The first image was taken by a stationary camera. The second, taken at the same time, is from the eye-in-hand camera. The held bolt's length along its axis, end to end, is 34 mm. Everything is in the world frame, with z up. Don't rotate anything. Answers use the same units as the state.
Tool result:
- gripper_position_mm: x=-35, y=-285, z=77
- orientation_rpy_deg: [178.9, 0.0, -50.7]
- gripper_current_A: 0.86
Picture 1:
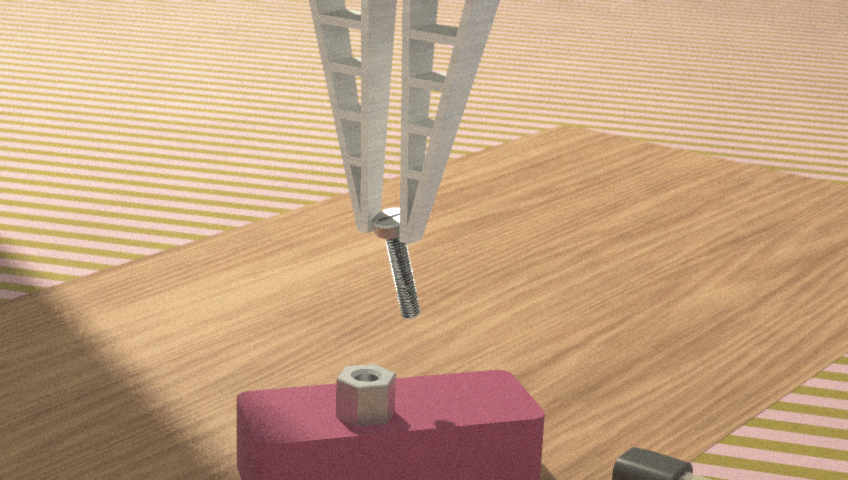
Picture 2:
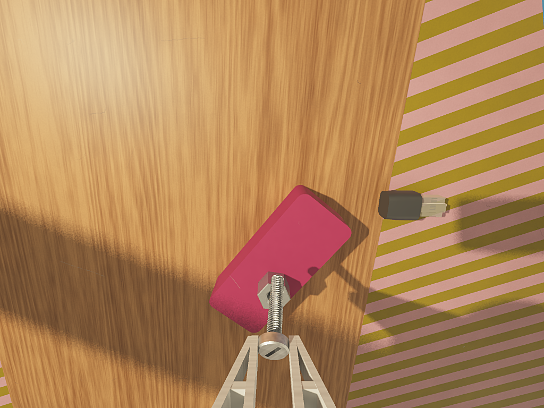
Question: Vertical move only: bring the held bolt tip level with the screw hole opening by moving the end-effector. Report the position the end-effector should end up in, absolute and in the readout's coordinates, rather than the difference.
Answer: x=-35, y=-285, z=63

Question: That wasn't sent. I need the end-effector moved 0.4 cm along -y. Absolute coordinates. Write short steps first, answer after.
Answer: Now at x=-35, y=-285, z=77
Move by x=0, y=-4, z=0
x: -35 + 0 = -35
y: -285 - 4 = -289
z: 77 + 0 = 77
Final answer: x=-35, y=-289, z=77
